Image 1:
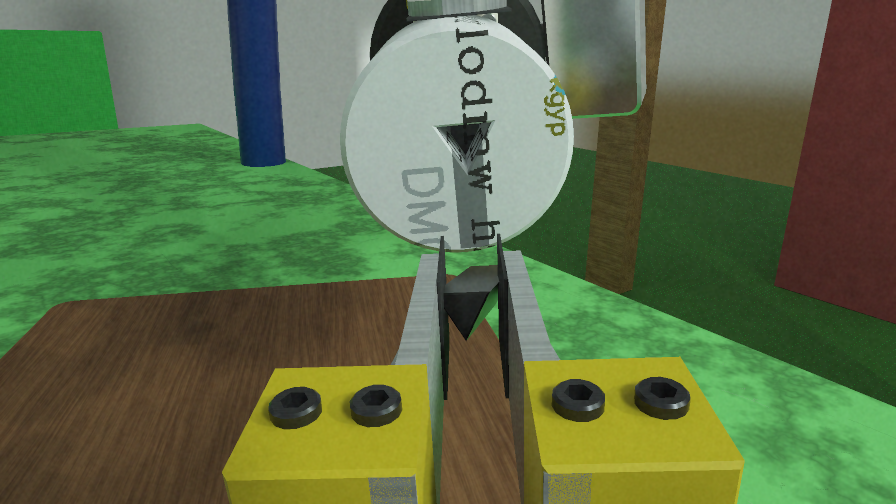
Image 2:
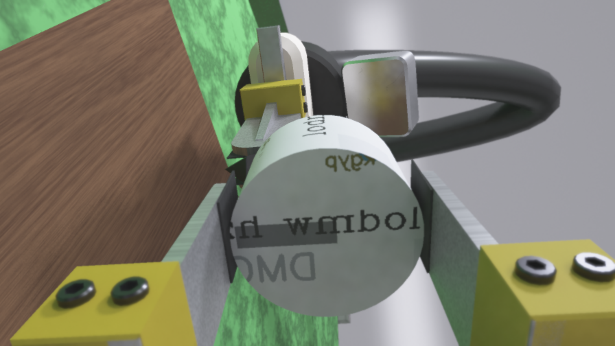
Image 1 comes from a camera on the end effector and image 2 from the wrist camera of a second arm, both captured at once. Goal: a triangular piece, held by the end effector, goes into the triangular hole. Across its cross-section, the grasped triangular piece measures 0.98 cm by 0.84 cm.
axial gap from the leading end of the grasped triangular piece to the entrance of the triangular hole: 5.4 mm
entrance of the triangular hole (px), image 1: (465, 141)
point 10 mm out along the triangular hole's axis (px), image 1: (466, 154)
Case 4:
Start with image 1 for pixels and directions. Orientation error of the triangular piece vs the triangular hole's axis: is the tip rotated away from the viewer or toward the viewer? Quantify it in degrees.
away, 18.9°
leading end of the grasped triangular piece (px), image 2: (239, 170)
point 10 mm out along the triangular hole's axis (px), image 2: (326, 170)
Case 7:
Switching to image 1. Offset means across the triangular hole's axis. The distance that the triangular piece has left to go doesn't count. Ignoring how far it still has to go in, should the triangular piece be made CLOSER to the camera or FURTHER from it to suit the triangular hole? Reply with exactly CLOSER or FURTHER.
CLOSER
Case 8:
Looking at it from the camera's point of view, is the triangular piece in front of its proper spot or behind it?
behind
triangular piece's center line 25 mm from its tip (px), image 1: (467, 304)
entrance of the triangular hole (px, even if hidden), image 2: (327, 181)
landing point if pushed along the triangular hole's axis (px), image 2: (236, 176)
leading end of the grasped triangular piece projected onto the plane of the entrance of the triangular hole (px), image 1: (492, 266)
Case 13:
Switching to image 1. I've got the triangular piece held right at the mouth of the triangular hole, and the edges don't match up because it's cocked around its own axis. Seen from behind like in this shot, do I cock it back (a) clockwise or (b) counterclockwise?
a
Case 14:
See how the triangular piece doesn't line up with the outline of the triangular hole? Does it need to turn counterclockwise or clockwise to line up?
clockwise
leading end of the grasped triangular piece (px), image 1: (494, 277)
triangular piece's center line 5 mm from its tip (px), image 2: (246, 168)
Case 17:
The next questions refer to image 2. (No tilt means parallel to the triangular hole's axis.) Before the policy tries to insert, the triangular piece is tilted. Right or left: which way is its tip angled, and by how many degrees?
Left, 20.5 degrees
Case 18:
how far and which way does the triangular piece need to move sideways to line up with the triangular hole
28.7 mm right
